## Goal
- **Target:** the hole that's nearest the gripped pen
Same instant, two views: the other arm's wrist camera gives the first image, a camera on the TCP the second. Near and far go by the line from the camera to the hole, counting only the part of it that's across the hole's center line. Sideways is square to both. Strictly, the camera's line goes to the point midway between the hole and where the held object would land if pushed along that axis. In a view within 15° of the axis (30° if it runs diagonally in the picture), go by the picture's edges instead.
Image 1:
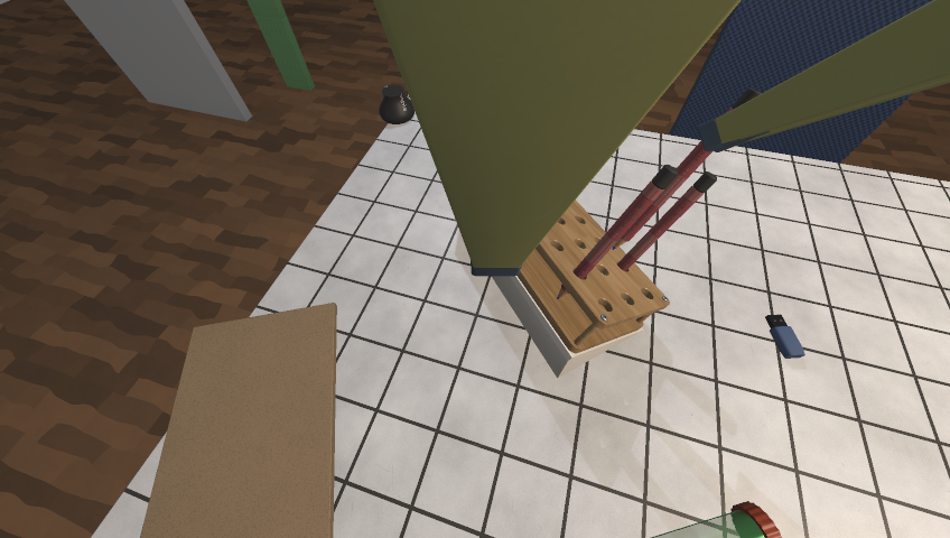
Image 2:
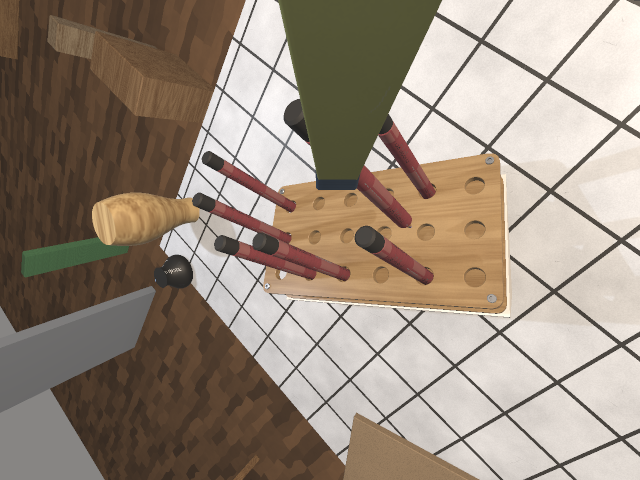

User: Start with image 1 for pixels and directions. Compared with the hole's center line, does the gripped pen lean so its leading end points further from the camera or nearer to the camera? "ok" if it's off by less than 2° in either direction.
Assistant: ok
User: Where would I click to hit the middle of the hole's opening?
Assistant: (602, 269)
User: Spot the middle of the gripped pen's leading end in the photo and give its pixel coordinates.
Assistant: (612, 249)
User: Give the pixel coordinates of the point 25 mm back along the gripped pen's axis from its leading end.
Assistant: (634, 225)
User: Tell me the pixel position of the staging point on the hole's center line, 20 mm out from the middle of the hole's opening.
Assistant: (619, 251)
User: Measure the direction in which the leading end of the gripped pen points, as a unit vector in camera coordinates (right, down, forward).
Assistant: [-0.40, 0.67, 0.63]
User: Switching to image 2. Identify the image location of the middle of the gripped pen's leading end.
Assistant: (410, 227)
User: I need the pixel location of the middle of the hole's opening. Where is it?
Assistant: (425, 231)
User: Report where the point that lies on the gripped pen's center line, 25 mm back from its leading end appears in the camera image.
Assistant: (397, 213)
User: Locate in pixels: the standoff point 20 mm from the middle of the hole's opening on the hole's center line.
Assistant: (416, 222)
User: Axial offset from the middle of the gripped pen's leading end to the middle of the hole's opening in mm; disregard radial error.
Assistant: 18.4 mm
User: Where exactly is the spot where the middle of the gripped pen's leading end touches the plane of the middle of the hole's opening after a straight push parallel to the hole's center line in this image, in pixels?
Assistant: (418, 235)
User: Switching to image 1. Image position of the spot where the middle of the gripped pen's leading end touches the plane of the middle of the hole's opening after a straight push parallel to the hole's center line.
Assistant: (597, 265)
